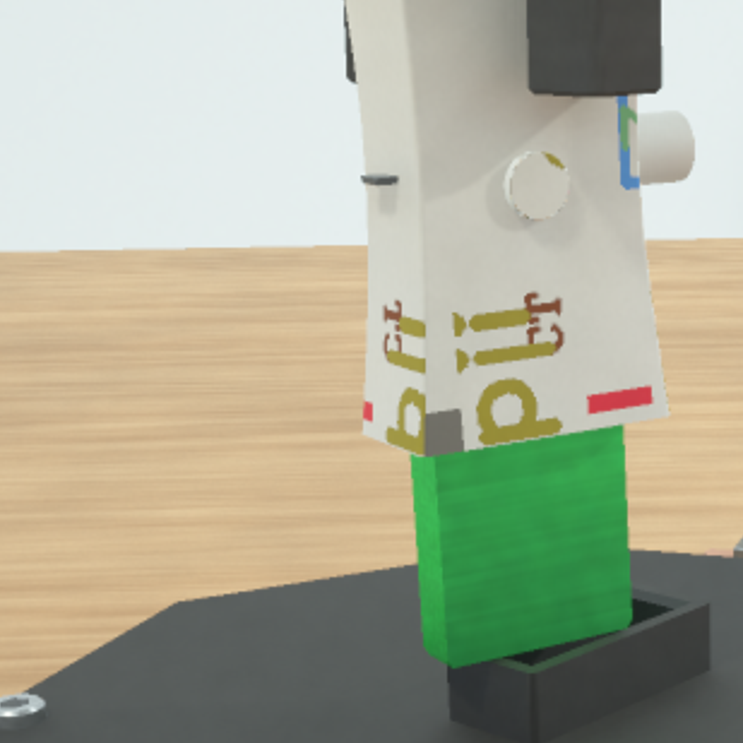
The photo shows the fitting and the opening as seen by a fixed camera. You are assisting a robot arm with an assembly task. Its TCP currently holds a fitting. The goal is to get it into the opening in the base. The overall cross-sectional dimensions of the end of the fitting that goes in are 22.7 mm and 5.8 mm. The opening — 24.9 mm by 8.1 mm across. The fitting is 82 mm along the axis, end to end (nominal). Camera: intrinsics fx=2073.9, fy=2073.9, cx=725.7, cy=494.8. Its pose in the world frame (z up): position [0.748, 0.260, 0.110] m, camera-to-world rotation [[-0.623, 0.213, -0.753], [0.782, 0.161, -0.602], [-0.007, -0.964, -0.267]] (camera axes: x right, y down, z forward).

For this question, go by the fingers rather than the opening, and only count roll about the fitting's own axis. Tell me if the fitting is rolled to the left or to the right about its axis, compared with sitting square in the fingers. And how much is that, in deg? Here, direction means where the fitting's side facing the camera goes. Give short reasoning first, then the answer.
Across its tip, its midline runs from (441, 661) to (614, 622)
Square in the fingers, that would run from (459, 668) to (596, 616)
So it's rolled about 18° to the left
So: 18 degrees left
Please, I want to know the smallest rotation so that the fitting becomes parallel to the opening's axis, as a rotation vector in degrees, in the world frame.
[-2, 0, 0]
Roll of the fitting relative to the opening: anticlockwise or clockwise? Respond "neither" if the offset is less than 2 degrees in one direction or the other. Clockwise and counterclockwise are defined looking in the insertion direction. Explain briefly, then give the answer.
Across its tip, its midline runs from (441, 661) to (614, 622)
Matched to the opening, that would run from (459, 668) to (596, 616)
So it's rolled about 18° clockwise
So: Clockwise
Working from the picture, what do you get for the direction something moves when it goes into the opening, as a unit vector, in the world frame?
[0.00, 0.00, -1.00]
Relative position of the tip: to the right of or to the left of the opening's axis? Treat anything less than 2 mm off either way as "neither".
Left
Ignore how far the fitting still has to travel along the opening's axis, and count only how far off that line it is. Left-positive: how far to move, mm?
-5.8 mm
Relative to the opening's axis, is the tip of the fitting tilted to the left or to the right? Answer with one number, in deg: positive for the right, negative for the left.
+1
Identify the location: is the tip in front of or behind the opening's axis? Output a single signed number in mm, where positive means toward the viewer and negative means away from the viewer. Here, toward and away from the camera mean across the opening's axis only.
+6.2
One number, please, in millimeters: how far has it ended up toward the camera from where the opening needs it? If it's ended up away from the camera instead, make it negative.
+6.2 mm
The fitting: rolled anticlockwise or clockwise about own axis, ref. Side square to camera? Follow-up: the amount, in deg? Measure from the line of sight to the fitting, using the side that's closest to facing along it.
28 degrees anticlockwise
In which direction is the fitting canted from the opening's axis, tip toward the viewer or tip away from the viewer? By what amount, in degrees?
1 degree toward
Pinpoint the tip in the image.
(530, 641)
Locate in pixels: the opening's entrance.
(582, 624)
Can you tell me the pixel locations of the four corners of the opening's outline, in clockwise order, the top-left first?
(477, 646), (628, 589), (680, 603), (531, 661)
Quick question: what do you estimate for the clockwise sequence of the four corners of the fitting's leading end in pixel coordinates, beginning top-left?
(429, 655), (602, 616), (627, 628), (452, 668)
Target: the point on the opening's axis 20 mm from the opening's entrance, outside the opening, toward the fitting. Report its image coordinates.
(577, 451)
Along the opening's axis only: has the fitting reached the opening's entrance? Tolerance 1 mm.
Yes
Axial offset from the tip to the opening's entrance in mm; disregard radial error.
0.3 mm
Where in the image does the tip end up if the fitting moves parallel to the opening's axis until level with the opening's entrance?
(530, 644)
